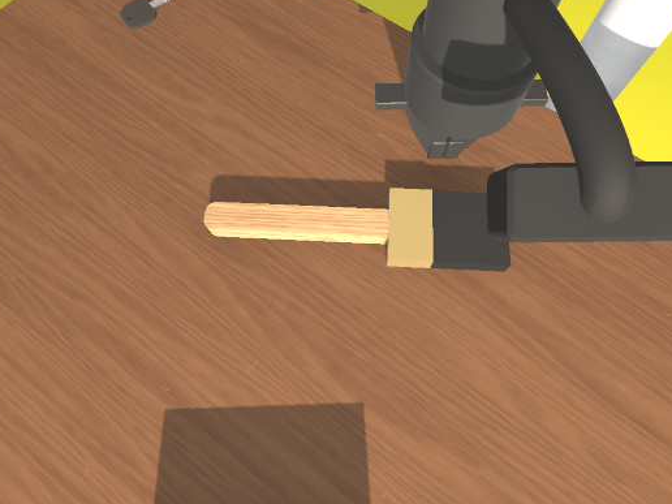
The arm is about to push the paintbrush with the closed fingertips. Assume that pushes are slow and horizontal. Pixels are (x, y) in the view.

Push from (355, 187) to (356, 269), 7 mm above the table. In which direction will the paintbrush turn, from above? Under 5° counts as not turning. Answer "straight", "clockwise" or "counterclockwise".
counterclockwise
